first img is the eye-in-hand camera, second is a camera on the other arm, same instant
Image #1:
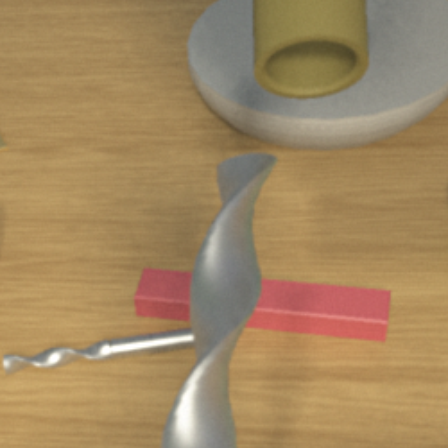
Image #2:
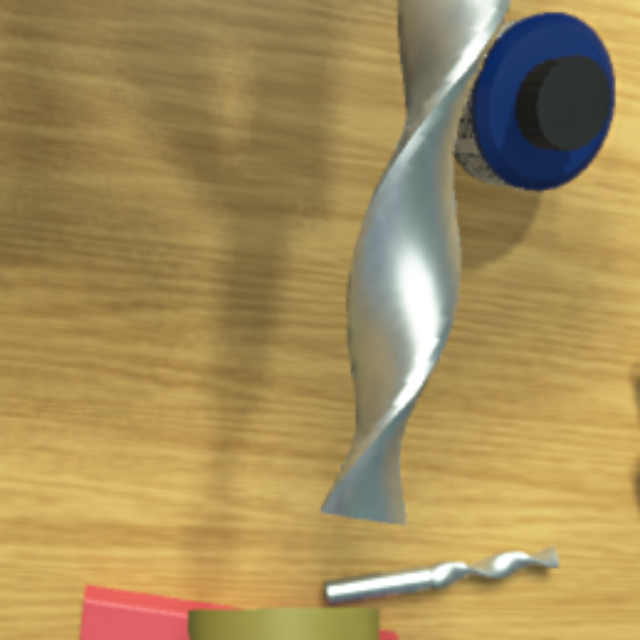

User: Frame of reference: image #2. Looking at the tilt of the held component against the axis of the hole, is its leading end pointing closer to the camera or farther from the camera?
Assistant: farther
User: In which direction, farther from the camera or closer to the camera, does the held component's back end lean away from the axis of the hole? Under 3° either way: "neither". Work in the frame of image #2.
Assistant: closer
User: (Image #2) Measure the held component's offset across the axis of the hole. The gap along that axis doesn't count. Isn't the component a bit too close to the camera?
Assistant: No
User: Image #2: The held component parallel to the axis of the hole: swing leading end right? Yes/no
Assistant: yes
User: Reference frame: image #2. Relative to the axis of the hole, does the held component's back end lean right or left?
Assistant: right
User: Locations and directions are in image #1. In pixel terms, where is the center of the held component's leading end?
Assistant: (246, 164)
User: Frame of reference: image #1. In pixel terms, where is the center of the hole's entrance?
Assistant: (310, 69)
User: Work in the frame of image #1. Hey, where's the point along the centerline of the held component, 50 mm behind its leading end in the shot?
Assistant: (206, 402)
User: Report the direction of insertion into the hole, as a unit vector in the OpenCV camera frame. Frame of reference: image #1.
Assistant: [0.02, -0.97, 0.23]
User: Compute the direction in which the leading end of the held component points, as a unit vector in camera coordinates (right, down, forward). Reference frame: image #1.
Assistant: [0.18, -0.90, 0.40]
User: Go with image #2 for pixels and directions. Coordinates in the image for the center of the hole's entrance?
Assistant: (284, 609)
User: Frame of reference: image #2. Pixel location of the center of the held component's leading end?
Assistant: (364, 518)
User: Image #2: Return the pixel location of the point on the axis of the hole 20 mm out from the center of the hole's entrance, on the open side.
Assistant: (280, 413)
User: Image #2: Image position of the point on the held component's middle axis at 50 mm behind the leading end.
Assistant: (446, 39)
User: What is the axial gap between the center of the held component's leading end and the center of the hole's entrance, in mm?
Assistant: 11 mm
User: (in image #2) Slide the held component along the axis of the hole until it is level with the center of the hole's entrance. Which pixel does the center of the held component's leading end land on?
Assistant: (365, 611)
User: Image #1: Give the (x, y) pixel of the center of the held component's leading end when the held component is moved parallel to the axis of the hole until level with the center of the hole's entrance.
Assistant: (245, 111)
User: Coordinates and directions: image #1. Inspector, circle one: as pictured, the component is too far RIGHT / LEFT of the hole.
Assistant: Left
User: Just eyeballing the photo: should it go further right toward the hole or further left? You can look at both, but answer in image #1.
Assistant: It should go further right.
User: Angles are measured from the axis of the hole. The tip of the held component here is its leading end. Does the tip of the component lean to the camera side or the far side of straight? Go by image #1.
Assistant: It leans to the far side, by 12°.
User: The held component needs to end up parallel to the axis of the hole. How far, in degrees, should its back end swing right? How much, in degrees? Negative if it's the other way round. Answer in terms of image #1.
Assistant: 8
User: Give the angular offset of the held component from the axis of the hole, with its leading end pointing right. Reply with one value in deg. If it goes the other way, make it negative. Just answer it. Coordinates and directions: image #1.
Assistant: 8
